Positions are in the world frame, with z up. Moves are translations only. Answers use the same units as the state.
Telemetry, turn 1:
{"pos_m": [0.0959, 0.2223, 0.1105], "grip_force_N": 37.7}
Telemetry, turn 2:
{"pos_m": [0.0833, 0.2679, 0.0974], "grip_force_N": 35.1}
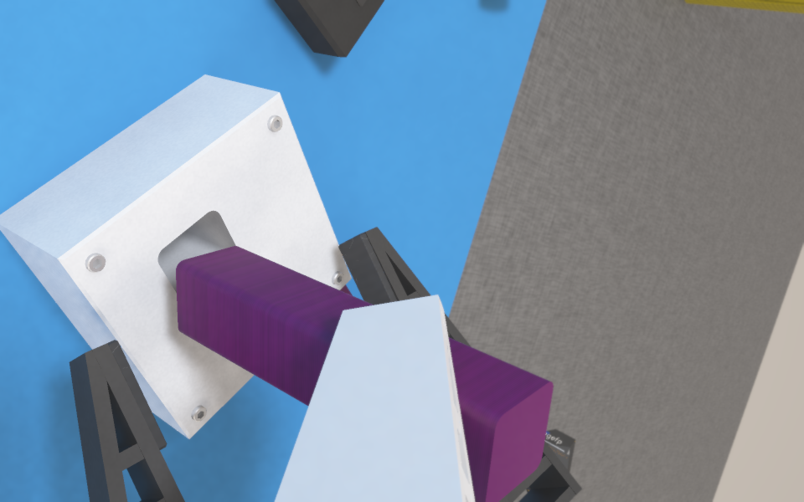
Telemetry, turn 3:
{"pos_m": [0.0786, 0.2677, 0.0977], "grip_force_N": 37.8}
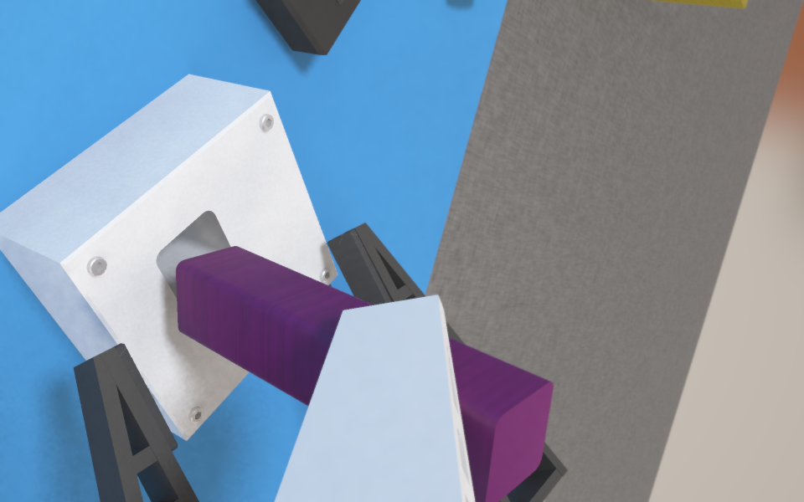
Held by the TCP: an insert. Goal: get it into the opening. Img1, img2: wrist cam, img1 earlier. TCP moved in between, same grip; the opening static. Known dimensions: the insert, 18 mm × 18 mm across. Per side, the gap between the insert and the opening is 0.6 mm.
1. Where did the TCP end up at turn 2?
[0.0833, 0.2679, 0.0974]
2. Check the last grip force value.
37.8 N
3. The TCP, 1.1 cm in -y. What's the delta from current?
[0.0000, -0.0110, 0.0000]
